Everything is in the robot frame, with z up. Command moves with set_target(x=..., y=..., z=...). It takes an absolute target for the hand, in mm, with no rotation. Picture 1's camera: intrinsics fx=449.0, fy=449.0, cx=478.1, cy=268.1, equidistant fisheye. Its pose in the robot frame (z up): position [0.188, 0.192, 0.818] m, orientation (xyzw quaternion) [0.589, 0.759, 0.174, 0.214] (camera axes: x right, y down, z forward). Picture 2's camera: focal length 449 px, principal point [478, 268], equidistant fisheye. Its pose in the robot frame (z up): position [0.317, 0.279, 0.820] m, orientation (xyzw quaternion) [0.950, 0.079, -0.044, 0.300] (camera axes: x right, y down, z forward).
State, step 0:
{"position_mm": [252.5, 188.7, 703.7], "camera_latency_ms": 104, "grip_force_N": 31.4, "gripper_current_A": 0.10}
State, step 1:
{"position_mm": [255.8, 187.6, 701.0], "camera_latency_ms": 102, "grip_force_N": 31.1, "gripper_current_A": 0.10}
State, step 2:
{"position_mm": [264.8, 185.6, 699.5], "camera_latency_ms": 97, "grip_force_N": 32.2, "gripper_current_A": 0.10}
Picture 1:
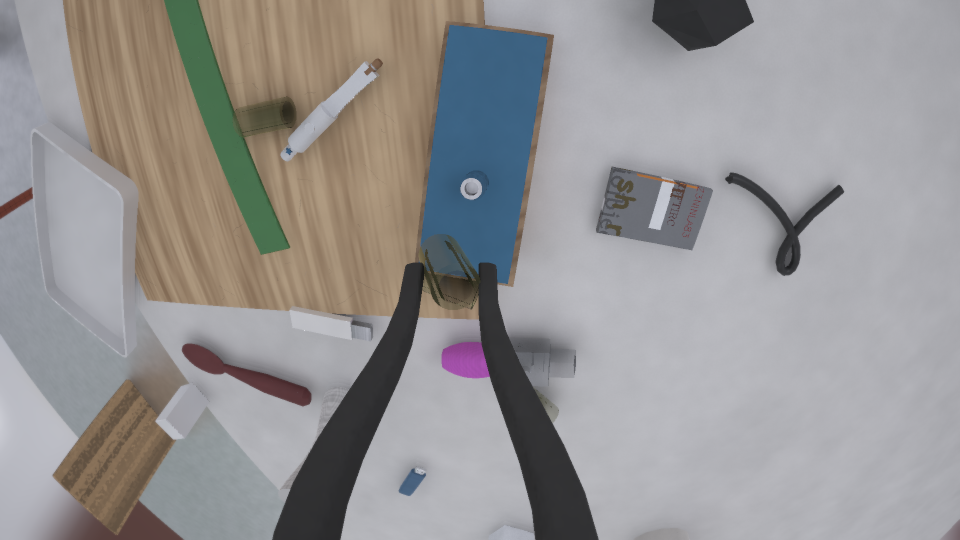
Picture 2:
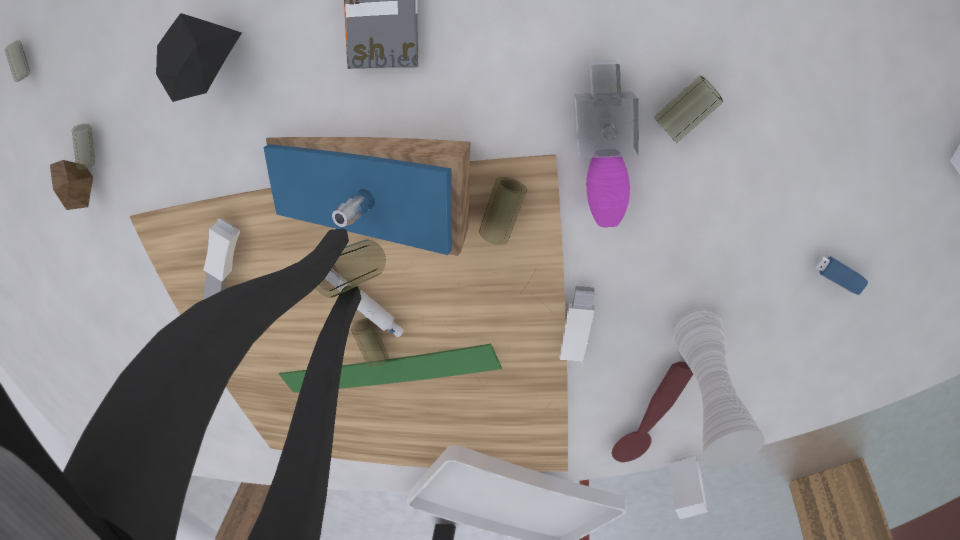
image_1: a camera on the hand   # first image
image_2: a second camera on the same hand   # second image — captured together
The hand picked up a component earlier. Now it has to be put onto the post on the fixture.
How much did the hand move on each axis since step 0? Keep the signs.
[12.3, -3.1, -4.2]
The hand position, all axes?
[264.8, 185.6, 699.5]
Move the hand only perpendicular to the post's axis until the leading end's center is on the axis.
set_target(x=242.5, y=190.1, z=694.1)
